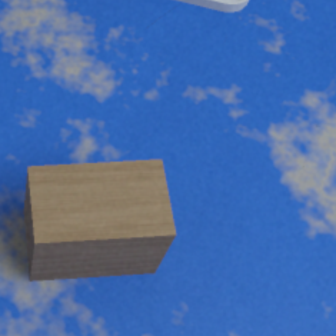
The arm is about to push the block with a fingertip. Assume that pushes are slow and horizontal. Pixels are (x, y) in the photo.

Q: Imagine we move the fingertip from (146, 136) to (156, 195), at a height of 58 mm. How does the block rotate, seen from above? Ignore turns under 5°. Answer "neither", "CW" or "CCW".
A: CW
